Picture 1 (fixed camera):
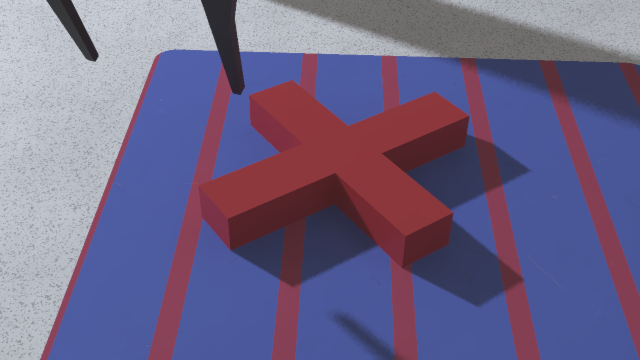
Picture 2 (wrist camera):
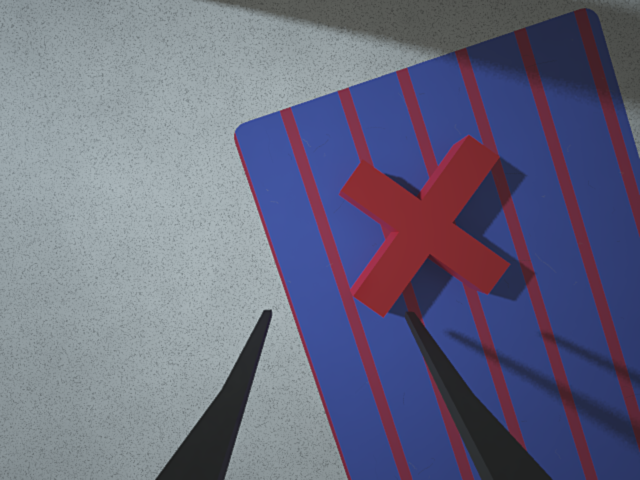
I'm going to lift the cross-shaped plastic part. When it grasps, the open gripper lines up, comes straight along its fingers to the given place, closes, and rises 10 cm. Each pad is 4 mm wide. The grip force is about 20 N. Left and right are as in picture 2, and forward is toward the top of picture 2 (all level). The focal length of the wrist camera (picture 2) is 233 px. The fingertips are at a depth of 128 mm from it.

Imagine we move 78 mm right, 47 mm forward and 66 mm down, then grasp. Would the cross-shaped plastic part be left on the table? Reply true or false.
false
